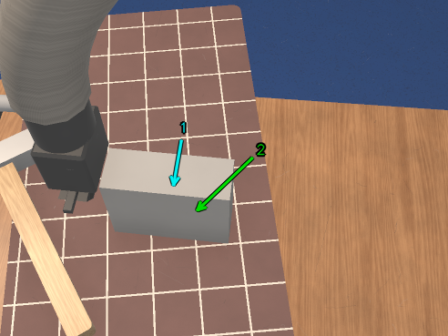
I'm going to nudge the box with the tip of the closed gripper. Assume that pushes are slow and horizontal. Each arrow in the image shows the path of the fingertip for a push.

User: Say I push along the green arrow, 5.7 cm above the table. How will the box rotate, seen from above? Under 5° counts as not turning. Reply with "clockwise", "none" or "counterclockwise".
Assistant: clockwise
